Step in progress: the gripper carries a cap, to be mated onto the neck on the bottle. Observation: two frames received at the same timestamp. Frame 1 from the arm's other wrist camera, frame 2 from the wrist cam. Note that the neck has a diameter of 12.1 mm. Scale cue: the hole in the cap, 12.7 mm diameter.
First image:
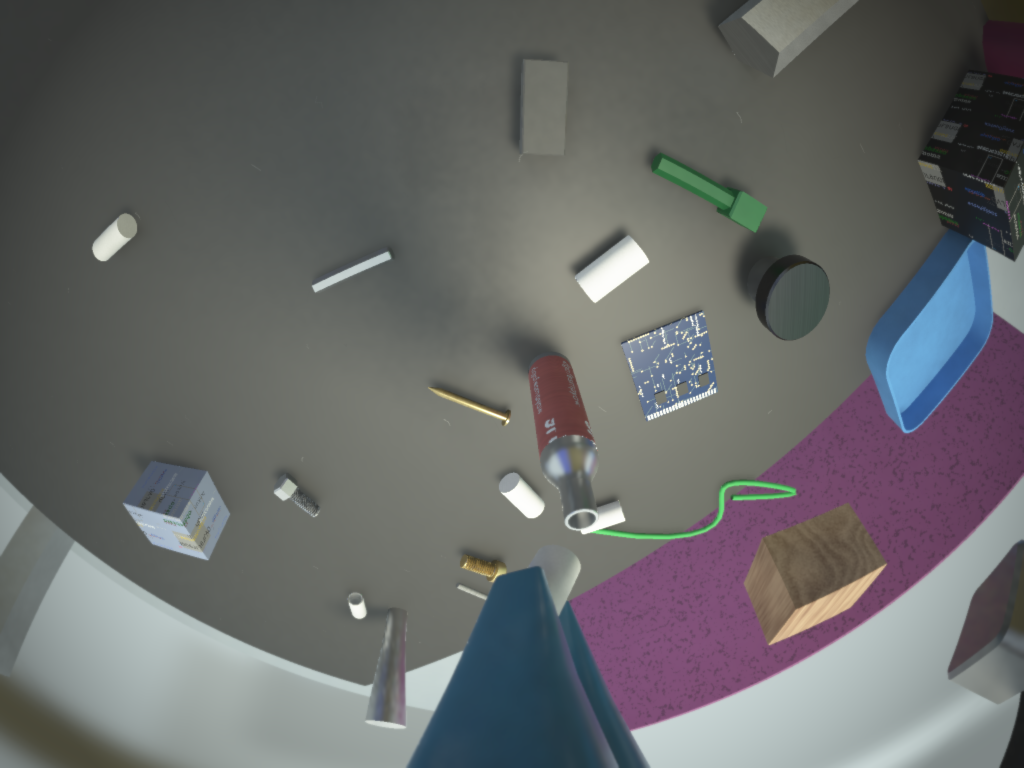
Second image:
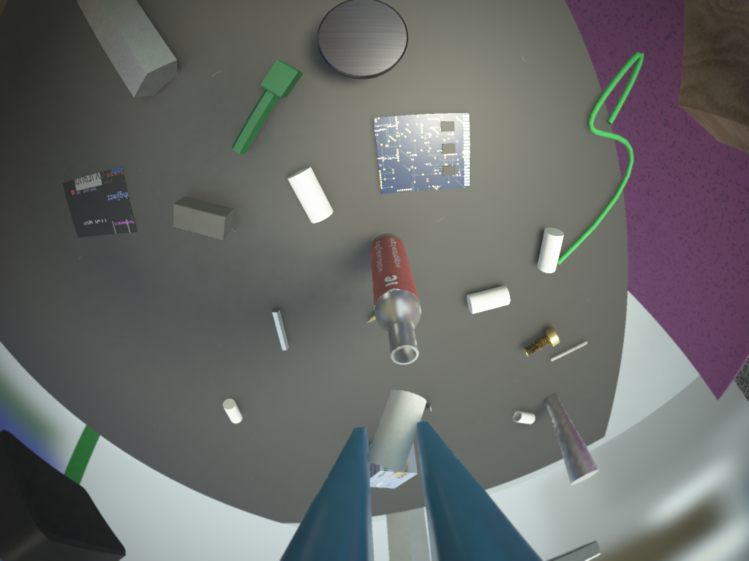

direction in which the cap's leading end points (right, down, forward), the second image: [0.34, -0.77, 0.54]
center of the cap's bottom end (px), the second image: (408, 396)
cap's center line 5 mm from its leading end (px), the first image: (553, 572)
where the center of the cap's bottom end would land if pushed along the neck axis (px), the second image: (405, 371)
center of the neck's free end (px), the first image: (581, 520)

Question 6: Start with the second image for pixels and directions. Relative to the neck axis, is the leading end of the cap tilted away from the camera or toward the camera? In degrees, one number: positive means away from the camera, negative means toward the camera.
-18
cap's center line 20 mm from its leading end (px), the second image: (393, 440)
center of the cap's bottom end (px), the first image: (558, 562)
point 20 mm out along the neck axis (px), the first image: (591, 569)
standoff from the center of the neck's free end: 14.0 mm

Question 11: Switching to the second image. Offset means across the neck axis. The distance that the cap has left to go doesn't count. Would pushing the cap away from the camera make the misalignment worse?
Yes

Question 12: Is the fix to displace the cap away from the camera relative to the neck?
No
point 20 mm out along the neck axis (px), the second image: (410, 393)

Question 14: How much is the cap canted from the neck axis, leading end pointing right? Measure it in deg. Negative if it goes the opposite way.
25
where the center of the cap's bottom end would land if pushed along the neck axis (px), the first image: (553, 529)
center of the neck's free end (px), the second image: (404, 355)

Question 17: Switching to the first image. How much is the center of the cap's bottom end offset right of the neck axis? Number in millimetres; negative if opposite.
-10.2
